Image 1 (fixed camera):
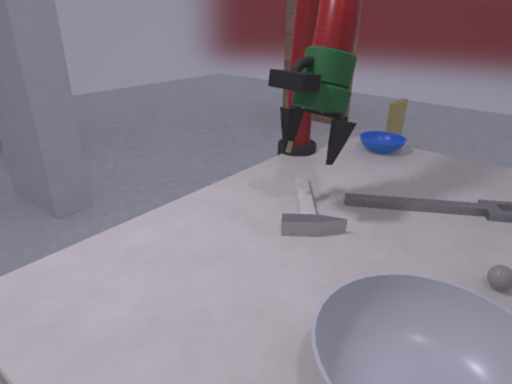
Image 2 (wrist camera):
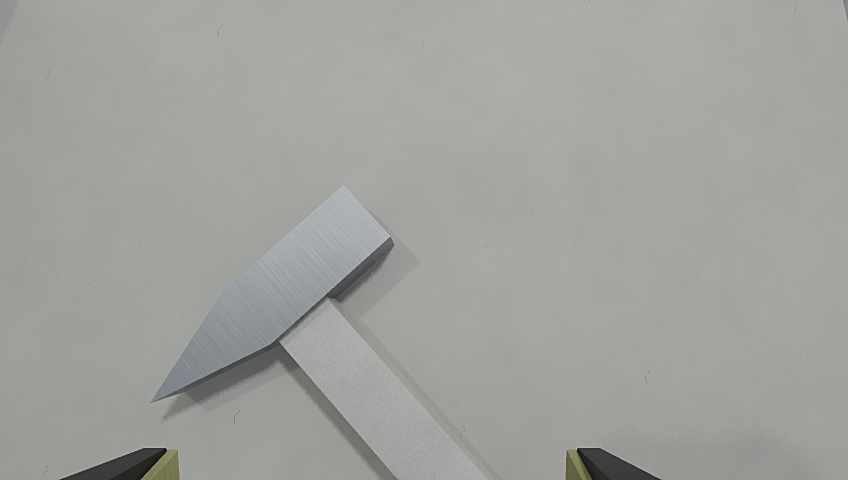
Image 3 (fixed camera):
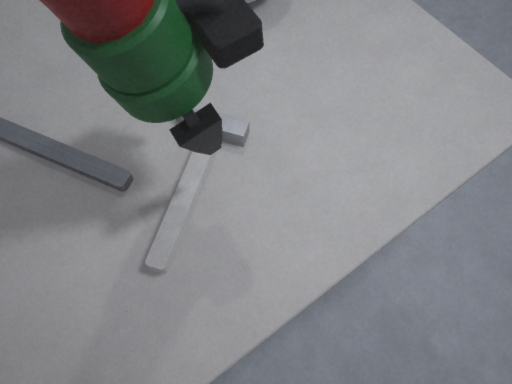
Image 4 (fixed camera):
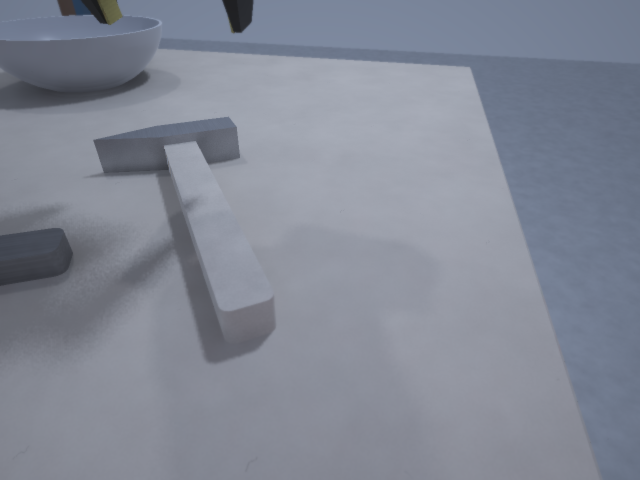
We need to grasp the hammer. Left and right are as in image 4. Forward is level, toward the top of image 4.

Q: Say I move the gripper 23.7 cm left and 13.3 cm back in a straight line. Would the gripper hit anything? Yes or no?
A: No
